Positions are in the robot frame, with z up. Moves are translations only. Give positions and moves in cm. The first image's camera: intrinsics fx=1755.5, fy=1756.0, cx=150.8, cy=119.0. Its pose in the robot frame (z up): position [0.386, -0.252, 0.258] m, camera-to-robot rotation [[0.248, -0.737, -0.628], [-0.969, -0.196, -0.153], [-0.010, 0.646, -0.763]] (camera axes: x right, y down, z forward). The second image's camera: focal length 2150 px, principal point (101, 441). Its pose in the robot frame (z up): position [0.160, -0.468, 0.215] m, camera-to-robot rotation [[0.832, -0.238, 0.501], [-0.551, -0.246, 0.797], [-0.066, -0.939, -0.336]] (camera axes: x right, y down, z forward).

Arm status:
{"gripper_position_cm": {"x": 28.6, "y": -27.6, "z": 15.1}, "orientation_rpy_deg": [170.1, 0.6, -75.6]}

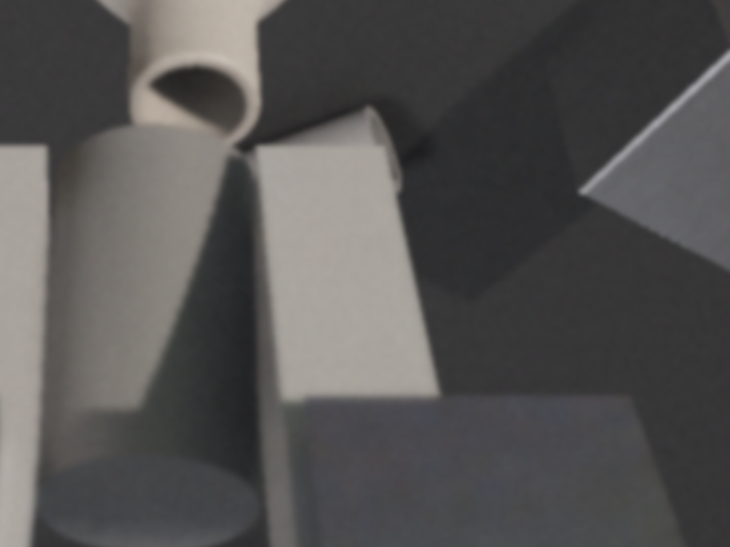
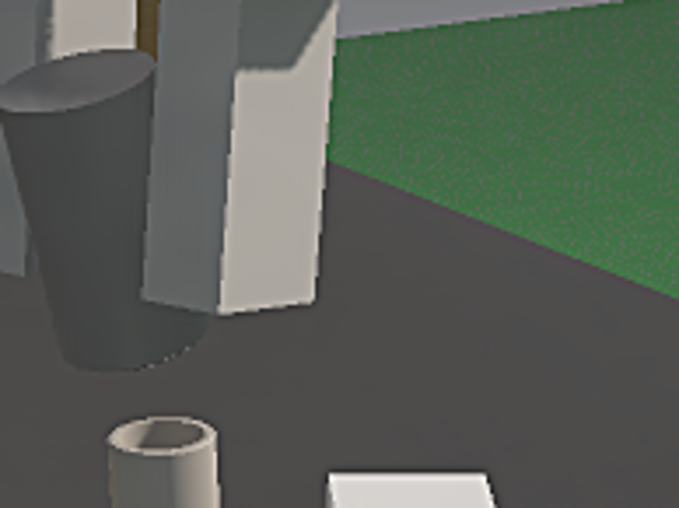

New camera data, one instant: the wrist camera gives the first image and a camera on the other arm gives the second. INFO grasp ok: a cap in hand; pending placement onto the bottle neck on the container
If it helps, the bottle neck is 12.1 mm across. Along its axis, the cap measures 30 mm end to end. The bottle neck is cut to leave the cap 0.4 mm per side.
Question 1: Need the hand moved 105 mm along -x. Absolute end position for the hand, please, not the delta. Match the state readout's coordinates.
{"x": 18.1, "y": -27.6, "z": 15.1}

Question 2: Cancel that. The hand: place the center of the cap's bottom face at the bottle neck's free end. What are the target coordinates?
{"x": 28.6, "y": -27.9, "z": 14.0}
